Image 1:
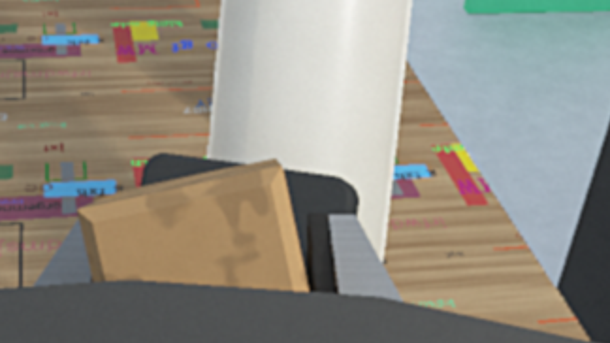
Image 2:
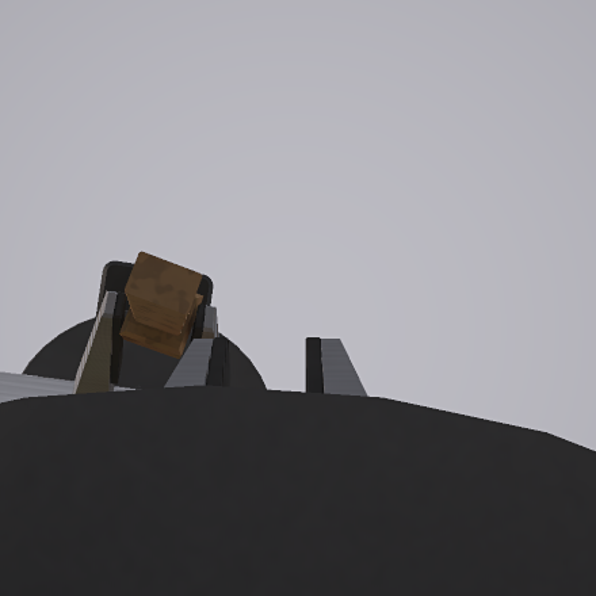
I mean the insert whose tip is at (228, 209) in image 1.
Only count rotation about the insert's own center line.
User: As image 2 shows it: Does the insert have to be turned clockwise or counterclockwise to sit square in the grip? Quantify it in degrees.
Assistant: counterclockwise, 12°
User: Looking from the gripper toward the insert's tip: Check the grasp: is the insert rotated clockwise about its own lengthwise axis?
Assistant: no
